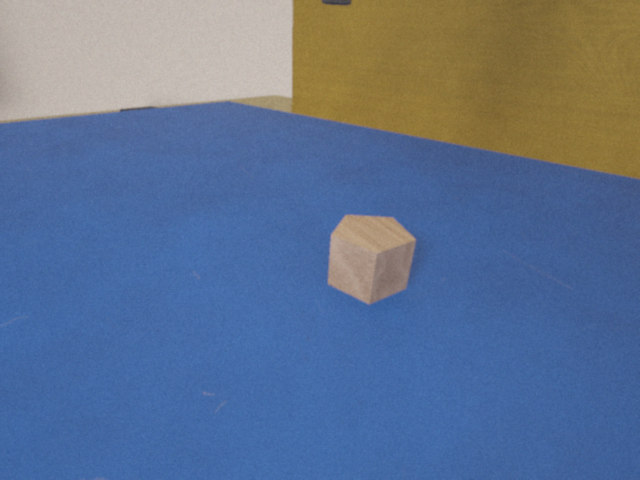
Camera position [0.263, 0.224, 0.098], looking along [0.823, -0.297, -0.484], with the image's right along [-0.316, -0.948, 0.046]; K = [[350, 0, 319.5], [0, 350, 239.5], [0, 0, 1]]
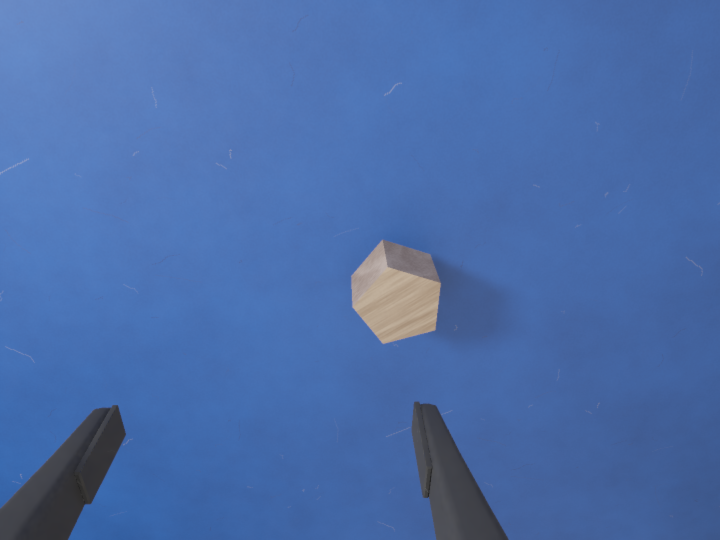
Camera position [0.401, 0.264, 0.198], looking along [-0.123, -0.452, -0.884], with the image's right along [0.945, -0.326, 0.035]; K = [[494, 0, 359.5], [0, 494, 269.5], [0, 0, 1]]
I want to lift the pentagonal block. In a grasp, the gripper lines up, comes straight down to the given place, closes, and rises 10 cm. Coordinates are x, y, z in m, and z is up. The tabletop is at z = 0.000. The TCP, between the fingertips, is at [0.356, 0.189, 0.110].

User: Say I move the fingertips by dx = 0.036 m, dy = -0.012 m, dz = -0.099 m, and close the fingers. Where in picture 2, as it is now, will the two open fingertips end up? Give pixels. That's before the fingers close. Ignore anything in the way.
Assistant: [308, 240] and [471, 240]

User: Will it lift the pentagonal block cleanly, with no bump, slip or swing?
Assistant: No.
